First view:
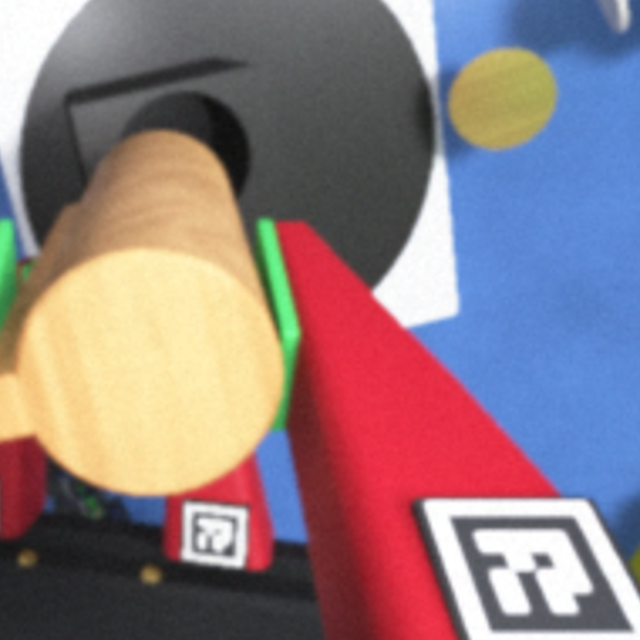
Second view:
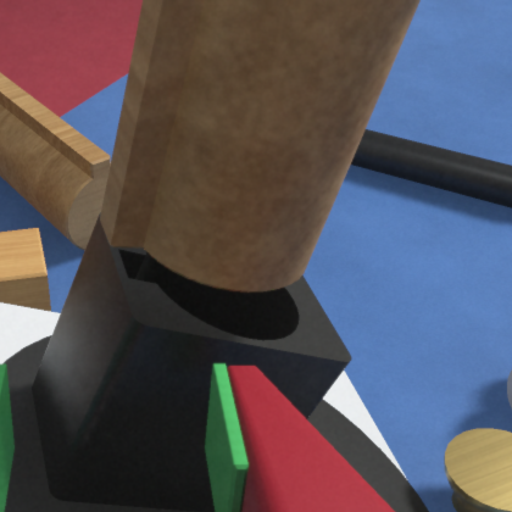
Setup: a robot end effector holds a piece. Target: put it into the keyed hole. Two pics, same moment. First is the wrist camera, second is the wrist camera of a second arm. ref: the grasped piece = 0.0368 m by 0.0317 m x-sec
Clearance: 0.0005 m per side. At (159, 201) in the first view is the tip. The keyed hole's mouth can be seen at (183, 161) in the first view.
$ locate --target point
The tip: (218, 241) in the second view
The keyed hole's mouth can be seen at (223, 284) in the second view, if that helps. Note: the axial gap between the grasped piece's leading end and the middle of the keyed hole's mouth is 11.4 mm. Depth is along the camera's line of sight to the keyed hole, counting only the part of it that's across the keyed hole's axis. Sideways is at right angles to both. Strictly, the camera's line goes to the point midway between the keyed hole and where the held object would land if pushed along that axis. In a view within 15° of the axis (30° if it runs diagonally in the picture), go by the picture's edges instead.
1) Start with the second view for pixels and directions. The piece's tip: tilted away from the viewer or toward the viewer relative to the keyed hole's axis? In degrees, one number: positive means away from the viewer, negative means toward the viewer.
4

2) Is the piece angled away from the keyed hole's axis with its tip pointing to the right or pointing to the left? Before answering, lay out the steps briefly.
Tip at (218, 241)
30 mm back along its center line: (275, 64)
If it were straight, that would be at (306, 72)
The difference has a component of 30.5 px to the left
At about 6.7 px/mm, that's 30.5 / 6.7 = 4.6 mm
Its tail end leans asin(4.6 / 30) = 9° that way, so its tip points to the right
Answer: right

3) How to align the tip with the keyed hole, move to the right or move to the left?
right

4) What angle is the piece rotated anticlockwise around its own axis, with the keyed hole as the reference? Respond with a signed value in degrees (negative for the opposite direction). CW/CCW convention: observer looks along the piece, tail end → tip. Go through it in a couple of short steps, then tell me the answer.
Across its tip, its midline runs from (122, 236) to (307, 245)
Matched to the keyed hole, that would run from (122, 235) to (308, 247)
So it's rolled about 2° anticlockwise
Answer: 2

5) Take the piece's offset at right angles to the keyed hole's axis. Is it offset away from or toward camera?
Toward

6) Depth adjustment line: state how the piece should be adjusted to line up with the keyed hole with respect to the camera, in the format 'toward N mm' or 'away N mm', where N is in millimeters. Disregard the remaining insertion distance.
away 9.1 mm
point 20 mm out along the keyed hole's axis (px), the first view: (200, 176)
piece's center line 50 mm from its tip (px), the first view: (155, 266)
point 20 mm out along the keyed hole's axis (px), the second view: (273, 193)
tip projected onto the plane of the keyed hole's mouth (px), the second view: (191, 293)
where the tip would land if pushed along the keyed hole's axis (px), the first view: (152, 192)
